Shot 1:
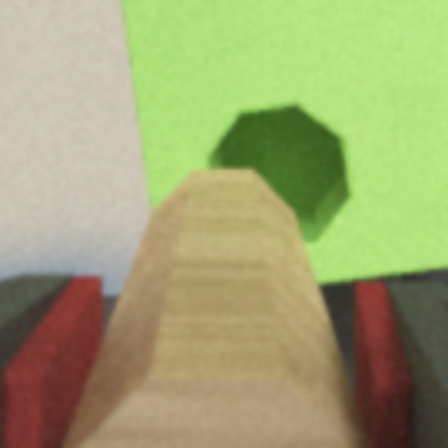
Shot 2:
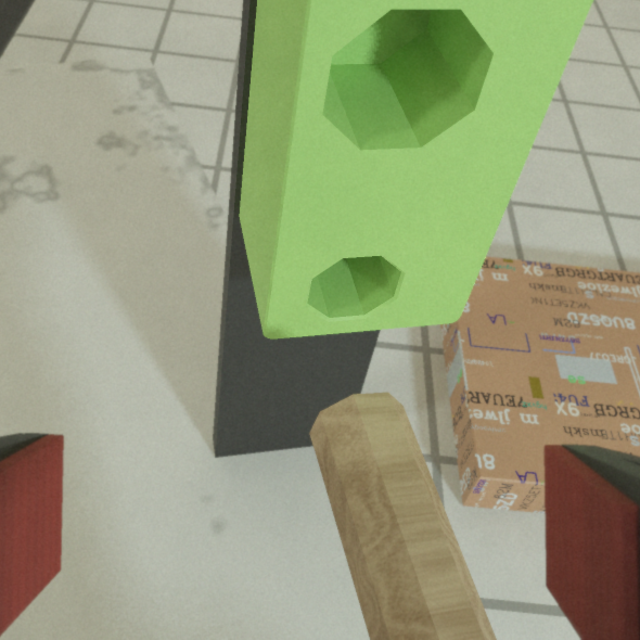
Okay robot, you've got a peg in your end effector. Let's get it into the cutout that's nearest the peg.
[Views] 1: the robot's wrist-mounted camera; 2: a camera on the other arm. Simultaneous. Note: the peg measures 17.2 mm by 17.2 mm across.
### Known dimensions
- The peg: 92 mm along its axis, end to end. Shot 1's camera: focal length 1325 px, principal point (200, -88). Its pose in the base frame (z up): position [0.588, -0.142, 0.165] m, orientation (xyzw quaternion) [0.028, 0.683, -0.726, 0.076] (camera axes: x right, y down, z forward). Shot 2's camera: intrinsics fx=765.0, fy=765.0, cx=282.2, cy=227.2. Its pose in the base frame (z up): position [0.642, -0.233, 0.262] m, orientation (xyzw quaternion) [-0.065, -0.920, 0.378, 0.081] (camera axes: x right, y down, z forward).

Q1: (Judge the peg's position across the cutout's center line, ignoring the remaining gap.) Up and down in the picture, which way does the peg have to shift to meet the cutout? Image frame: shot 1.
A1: Up

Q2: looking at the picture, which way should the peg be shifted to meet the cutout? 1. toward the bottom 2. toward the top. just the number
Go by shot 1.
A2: 2

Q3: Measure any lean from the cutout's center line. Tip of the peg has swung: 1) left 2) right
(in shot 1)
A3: 1

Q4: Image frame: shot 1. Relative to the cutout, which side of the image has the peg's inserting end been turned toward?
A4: Left

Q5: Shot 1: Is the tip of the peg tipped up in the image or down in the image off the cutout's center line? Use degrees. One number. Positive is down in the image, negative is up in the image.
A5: 1
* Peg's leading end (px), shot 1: (222, 240)
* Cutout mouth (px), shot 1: (278, 178)
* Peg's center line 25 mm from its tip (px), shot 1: (221, 282)
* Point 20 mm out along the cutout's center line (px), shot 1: (276, 200)
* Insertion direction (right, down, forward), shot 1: [0.07, 0.05, 1.00]
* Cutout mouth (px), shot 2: (354, 290)
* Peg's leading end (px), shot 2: (356, 419)
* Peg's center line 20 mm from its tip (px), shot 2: (391, 519)
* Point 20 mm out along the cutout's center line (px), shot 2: (379, 366)
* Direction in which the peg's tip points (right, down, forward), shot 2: [-0.23, -0.69, 0.68]
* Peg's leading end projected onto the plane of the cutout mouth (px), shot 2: (322, 299)
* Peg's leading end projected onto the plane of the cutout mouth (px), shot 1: (234, 201)
